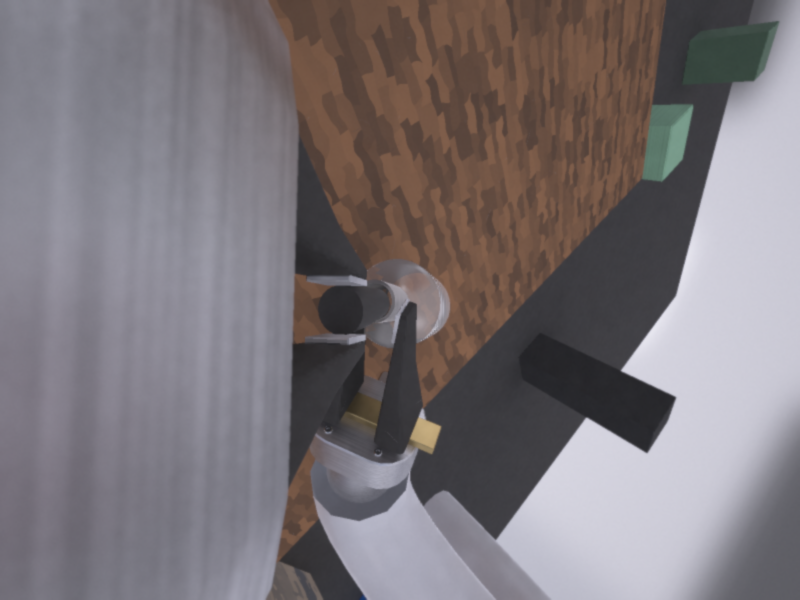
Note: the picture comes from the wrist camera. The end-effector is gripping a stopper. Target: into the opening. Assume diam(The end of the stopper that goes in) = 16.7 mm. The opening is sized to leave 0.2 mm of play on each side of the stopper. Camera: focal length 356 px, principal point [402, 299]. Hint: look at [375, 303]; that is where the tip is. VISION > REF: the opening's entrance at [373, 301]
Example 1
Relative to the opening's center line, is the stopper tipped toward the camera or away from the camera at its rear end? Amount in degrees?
6.0° away

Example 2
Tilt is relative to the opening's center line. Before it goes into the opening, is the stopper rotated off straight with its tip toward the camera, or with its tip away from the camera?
It's rotated with its tip toward the camera.

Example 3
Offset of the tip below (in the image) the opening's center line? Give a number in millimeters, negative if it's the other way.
0.9

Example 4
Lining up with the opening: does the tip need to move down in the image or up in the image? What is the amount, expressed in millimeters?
0.9 mm up

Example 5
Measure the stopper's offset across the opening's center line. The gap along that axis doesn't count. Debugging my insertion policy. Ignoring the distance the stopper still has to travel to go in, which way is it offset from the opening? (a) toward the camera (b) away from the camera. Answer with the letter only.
a

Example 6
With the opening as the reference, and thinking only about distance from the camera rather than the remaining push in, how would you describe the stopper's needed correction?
Further from the camera

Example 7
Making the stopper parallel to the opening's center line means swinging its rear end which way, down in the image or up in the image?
up

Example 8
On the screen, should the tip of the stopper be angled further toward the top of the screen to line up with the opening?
No

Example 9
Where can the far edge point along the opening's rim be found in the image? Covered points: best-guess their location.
[356, 299]

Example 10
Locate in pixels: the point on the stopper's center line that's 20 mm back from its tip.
[355, 307]

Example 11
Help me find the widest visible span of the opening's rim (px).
37

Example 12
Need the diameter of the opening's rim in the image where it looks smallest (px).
35

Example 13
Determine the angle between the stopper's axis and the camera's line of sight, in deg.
23.0

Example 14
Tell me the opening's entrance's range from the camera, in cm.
16.4 cm

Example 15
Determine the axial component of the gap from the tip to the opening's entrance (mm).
6.9

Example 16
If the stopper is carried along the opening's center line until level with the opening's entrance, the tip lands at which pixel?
[379, 303]

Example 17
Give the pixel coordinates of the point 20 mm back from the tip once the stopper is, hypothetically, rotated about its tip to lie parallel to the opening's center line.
[361, 302]

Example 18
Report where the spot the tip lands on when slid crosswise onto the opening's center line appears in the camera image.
[369, 300]
